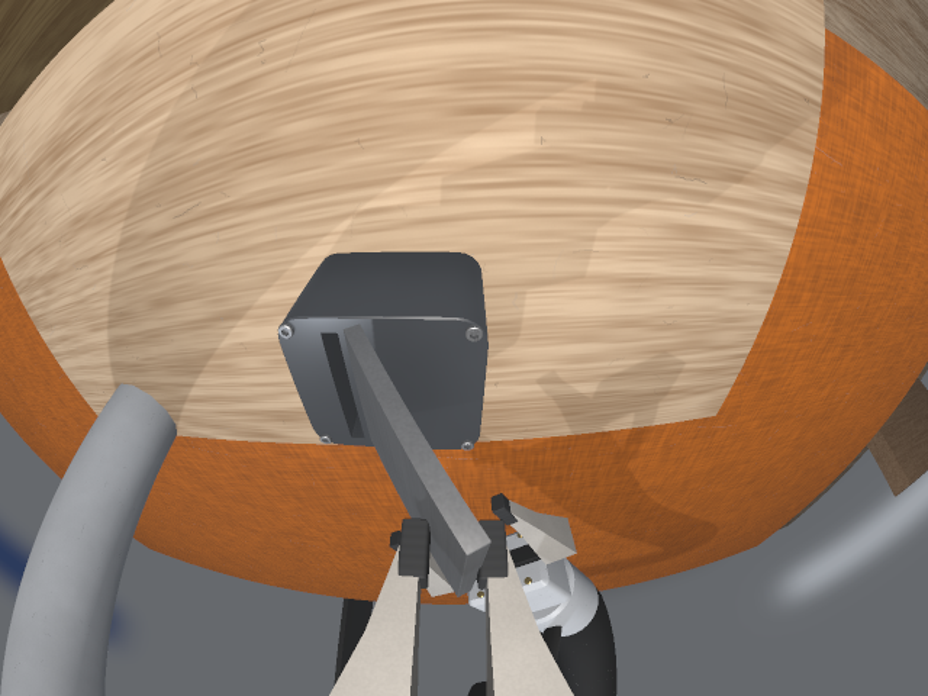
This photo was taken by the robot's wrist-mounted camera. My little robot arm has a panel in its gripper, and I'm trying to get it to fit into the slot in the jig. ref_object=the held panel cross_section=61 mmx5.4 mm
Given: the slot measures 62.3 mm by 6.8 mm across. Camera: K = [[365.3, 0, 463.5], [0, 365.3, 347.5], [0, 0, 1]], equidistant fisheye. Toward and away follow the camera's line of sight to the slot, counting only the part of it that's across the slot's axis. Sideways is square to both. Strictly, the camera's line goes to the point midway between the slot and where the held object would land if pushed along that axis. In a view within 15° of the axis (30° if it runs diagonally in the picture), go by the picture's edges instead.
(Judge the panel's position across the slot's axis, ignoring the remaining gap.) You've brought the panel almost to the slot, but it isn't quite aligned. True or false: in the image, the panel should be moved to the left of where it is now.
True
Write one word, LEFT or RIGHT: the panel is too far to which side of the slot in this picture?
RIGHT
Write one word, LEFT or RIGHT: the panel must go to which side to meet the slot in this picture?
LEFT
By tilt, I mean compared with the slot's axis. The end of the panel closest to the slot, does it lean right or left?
It leans left.
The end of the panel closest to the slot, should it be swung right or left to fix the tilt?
It should be swung right.
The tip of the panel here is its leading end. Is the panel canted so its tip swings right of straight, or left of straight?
Left
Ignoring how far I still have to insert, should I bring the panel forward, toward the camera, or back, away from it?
I should bring it back.
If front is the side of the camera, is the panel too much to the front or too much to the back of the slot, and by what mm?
Too much to the front, 17.3 mm.
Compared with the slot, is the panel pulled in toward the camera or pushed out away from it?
Pulled in
